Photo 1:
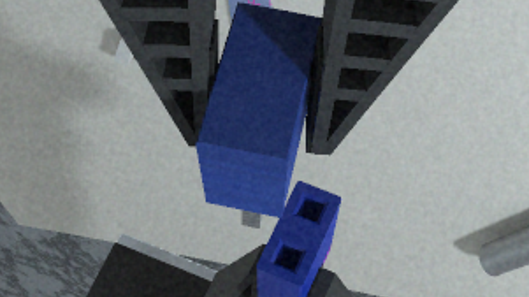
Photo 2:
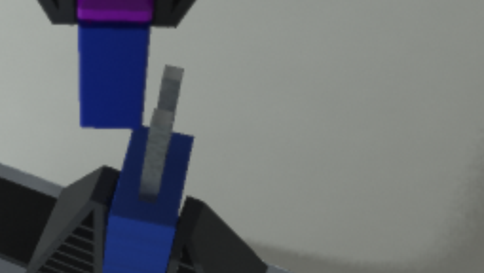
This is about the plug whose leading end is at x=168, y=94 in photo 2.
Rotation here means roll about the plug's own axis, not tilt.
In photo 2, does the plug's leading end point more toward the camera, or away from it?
Toward
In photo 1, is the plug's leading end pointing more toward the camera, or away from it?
Away
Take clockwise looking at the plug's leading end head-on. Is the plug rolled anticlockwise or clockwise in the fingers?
Anticlockwise
